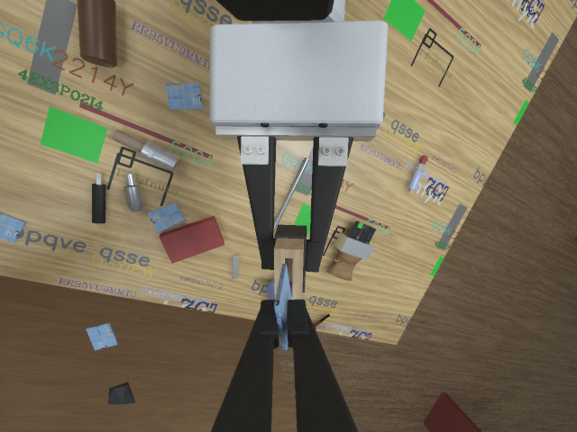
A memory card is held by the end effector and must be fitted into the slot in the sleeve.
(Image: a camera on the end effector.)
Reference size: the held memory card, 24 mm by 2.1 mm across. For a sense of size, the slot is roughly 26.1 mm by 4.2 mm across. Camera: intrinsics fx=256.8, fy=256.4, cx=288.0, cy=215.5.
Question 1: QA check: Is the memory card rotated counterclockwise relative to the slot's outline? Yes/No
Yes
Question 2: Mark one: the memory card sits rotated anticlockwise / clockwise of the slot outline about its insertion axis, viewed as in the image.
anticlockwise
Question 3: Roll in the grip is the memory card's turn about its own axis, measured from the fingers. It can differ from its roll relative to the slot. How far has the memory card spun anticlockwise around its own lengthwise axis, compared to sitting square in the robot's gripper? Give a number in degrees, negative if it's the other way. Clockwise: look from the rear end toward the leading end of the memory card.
8
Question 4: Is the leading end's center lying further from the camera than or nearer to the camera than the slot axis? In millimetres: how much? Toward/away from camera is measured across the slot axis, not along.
4.9 mm nearer
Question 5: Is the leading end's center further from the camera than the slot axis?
No
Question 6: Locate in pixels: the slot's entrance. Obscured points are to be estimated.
(288, 278)
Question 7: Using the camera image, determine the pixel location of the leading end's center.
(287, 282)
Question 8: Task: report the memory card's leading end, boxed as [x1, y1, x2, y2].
[282, 263, 292, 301]
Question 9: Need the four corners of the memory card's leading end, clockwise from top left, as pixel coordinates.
(282, 263), (286, 263), (292, 300), (288, 301)
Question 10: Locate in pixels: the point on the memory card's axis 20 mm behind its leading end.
(283, 308)
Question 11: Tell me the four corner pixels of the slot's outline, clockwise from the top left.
(284, 258), (292, 259), (291, 296), (284, 296)
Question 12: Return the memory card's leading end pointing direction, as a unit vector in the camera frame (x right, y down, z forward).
[0.09, -0.36, 0.93]
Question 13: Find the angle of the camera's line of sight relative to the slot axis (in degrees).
35
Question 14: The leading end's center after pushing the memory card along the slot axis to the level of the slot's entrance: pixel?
(289, 271)
